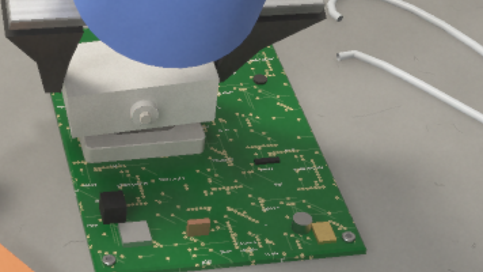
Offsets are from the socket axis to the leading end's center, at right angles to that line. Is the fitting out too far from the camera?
No
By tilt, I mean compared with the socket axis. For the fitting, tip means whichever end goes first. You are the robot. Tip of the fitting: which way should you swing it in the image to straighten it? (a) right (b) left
b
